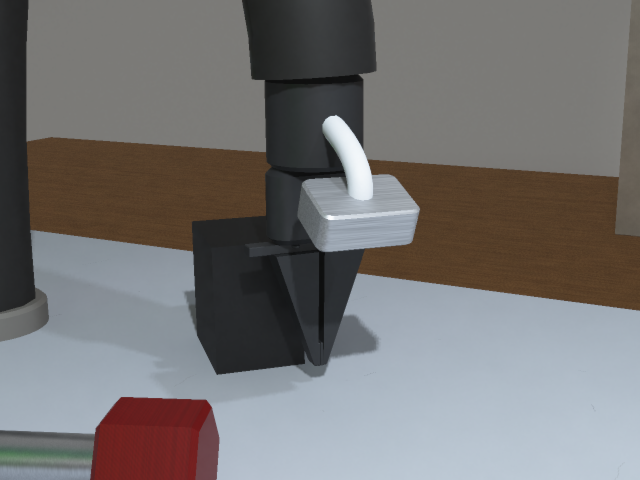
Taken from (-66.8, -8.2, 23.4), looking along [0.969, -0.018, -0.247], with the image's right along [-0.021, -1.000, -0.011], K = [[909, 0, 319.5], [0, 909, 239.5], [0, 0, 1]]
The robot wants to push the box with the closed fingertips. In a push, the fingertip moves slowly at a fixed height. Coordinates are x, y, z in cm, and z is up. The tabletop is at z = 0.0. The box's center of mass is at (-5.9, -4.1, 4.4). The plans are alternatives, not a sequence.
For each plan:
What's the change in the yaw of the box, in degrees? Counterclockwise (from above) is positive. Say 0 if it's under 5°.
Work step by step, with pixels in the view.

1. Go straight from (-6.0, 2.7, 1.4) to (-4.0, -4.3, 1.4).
Center of mass: (246, 290)
Path: (151, 332) to (252, 321)
Looking along the push, its line passes 1.8 cm left of the center of mass.
Pushing on the left turns it clockwise.
Answer: -54

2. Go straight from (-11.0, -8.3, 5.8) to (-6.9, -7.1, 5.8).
Center of mass: (246, 290)
Path: (306, 291) to (288, 273)
Looking along the push, its line passes 2.6 cm right of the center of mass.
Pushing on the right turns it counterclockwise.
Answer: 16

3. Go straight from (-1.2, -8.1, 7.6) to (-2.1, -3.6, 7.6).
Center of mass: (246, 290)
Path: (302, 228) to (241, 232)
Looking along the push, its line passes 3.9 cm right of the center of mass.
Pushing on the right turns it counterclockwise.
Answer: 29
